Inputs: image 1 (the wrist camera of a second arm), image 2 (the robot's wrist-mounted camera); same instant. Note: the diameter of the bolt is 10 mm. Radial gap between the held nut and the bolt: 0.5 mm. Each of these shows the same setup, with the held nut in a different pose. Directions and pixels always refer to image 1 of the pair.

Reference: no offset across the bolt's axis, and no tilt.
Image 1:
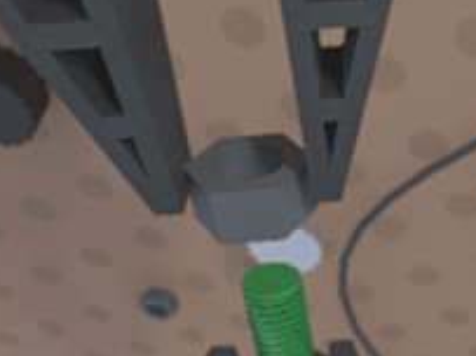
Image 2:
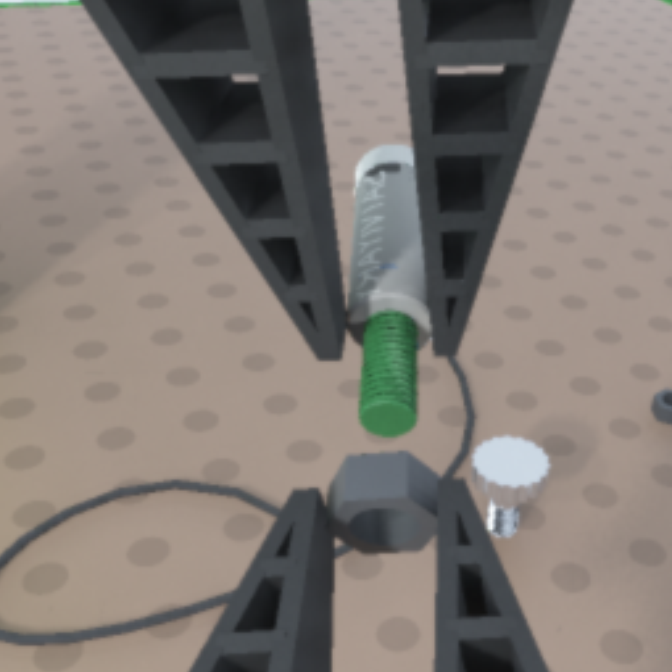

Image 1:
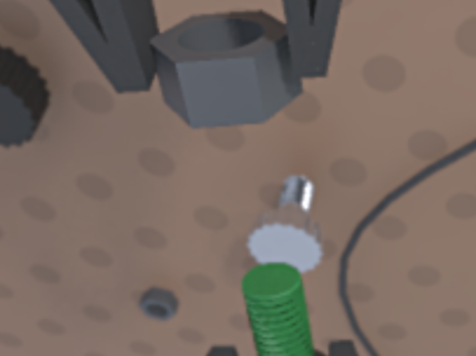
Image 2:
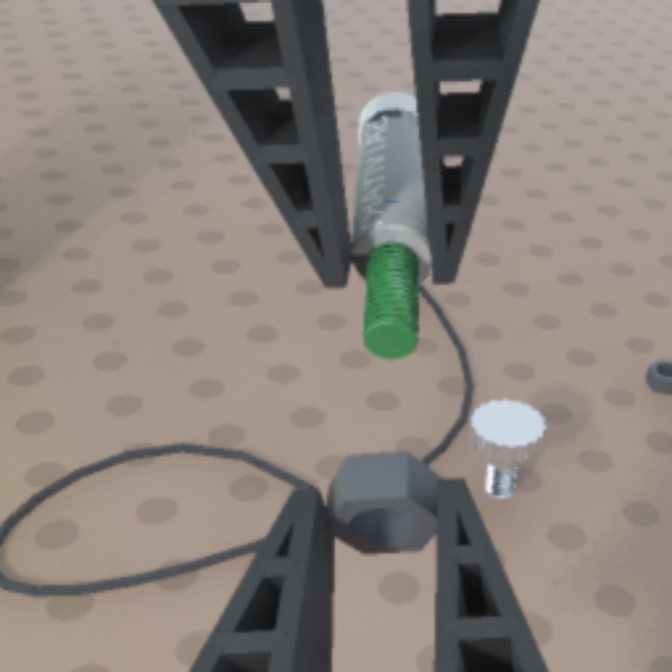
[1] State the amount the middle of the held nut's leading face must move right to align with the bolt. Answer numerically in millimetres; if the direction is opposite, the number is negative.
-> 0
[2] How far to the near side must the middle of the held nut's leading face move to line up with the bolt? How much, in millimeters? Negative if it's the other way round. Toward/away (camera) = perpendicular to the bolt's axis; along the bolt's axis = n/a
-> 0
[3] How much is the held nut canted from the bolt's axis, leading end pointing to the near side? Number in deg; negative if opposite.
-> 0
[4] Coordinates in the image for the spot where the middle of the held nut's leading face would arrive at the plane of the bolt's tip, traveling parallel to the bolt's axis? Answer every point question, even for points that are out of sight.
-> [270, 278]

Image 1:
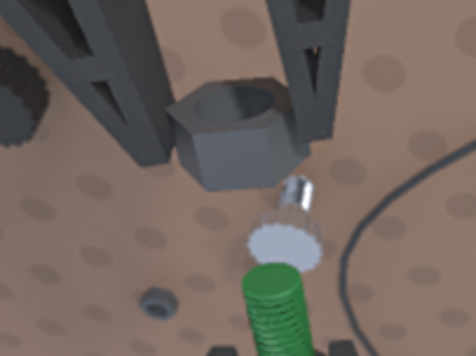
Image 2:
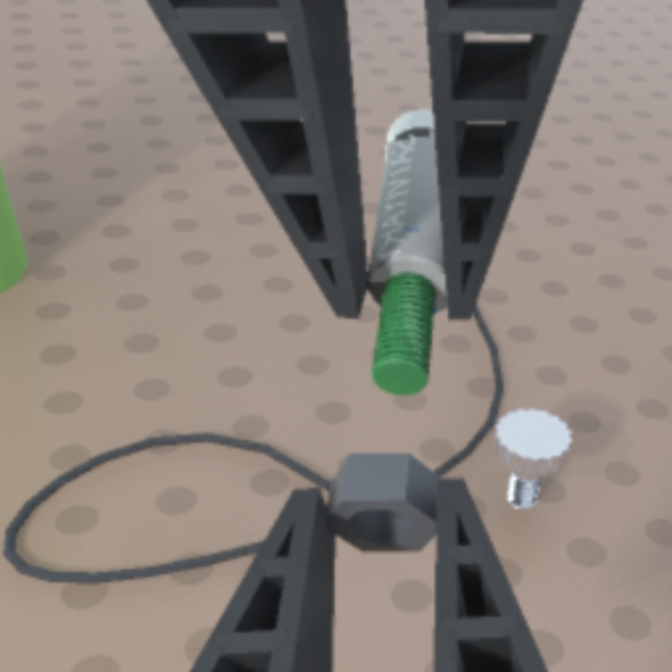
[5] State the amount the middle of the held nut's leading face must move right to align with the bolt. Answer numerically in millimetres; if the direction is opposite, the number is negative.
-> 0
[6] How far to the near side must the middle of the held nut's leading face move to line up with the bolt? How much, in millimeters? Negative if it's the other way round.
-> 0
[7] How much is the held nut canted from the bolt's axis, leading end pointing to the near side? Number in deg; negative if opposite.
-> 0
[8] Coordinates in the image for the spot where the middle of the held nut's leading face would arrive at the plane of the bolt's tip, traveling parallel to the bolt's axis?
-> [270, 279]

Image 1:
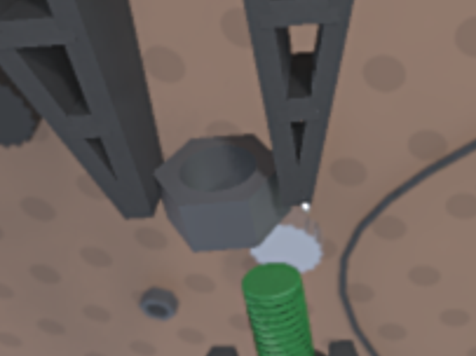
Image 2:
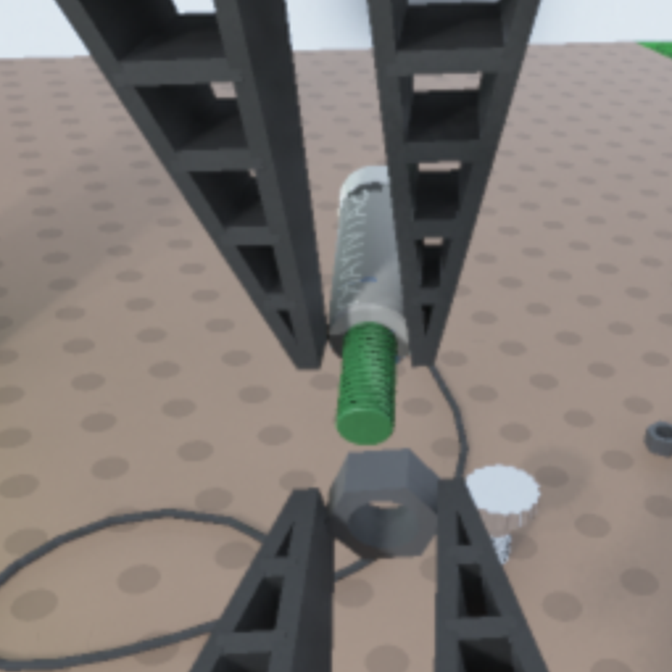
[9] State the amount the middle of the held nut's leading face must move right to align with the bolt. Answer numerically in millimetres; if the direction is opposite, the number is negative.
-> 4
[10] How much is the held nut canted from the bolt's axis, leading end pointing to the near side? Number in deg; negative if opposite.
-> -6
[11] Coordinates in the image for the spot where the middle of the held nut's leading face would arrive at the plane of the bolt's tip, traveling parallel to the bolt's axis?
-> [245, 280]
